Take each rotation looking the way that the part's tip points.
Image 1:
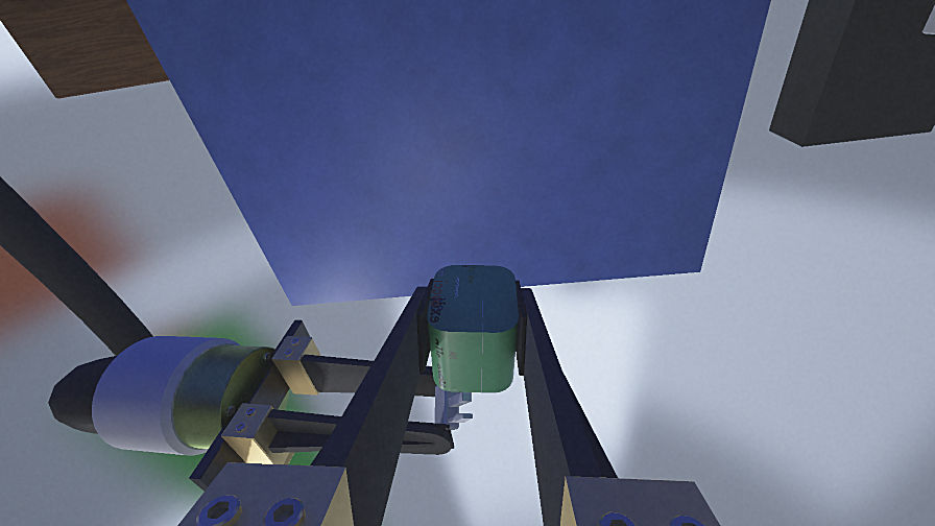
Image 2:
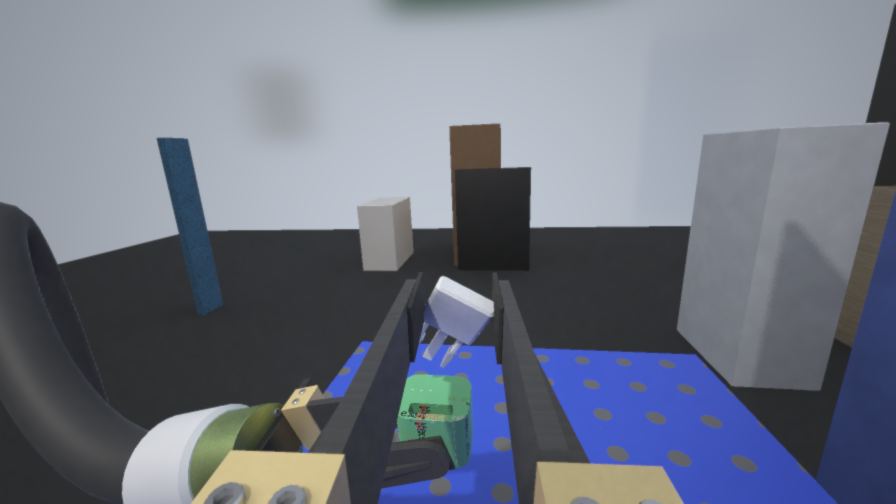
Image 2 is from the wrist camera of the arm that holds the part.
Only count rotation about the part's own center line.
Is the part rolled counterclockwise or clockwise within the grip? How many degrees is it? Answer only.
Clockwise, 17°
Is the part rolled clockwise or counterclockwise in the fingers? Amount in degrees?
Clockwise, 17°
